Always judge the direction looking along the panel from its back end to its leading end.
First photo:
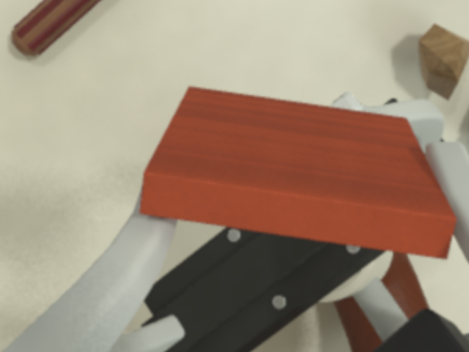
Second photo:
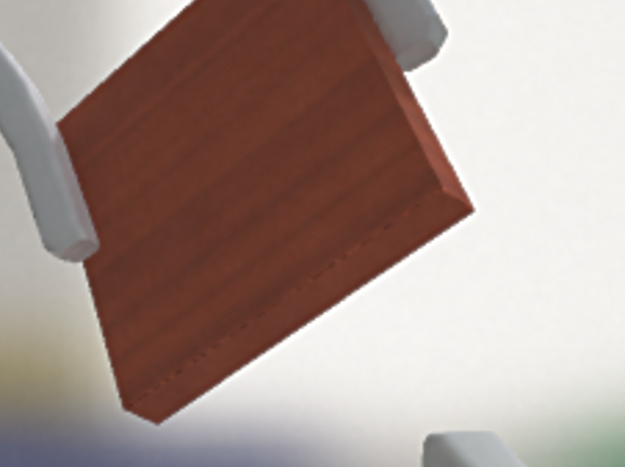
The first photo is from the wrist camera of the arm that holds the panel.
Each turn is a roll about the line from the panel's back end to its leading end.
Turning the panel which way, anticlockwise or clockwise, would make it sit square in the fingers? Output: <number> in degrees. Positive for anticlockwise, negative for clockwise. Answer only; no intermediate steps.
12

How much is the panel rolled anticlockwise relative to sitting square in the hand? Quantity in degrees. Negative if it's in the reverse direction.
-12
